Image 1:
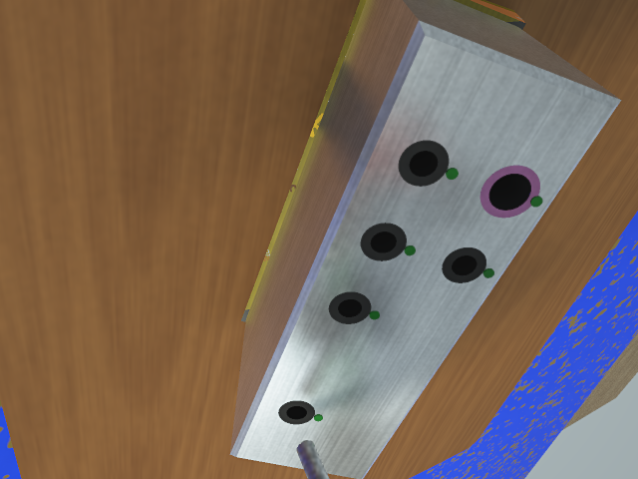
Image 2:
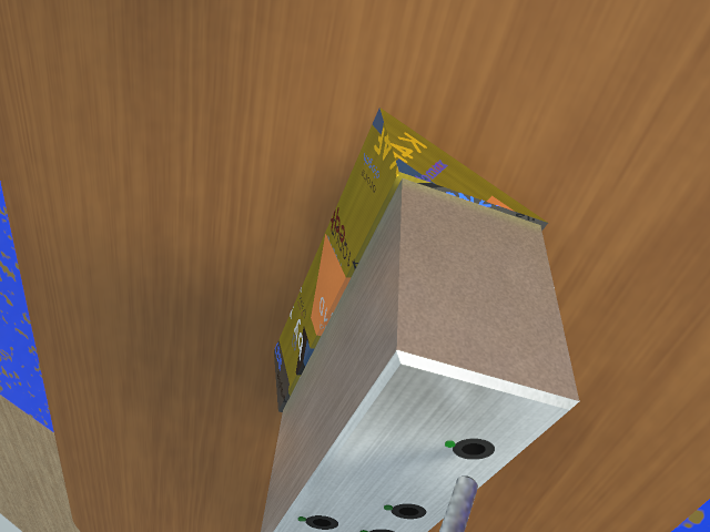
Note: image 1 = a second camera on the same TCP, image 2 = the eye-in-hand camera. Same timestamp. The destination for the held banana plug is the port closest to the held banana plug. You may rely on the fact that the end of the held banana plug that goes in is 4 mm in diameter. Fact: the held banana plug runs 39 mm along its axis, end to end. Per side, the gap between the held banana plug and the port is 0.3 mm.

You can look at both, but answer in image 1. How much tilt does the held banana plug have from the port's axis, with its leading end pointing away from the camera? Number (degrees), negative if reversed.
-1
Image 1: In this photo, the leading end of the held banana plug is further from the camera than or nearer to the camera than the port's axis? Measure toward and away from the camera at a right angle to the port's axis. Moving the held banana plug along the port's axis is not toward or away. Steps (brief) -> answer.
Image 1: leading end at (304, 444), port at (296, 412)
Image 2: leading end at (468, 480), port at (473, 449)
Let g be the gap along the axis, d the offset away from image 1's camera, and s the offset to the right in image 1
s ≈ 1.6 mm
In image 1 it looks 6.5 mm out along the axis: 0.79 g + 0.62 d - 0.01 s = 6.5
In image 2 it looks 5.5 mm out along the axis: 0.88 g - 0.47 d - 0.09 s = 5.5
Solving: g = 7.2 mm, d = 1.4 mm
Answer: further
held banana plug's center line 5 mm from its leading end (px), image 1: (312, 464)
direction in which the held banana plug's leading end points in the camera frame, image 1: [-0.37, -0.54, 0.75]
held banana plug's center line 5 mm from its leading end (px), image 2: (460, 504)
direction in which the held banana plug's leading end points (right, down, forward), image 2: [0.40, -0.63, 0.67]
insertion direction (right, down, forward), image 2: [0.07, -0.70, 0.71]
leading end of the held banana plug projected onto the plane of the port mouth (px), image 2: (466, 445)
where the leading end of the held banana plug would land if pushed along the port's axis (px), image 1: (304, 416)
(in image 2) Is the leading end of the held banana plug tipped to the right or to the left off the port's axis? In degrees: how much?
19° right
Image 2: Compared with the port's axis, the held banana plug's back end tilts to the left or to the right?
left
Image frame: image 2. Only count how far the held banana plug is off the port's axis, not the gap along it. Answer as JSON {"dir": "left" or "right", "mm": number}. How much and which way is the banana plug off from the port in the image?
{"dir": "left", "mm": 1.4}
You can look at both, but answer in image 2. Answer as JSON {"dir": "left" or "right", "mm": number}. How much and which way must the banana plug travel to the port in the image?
{"dir": "right", "mm": 1.4}
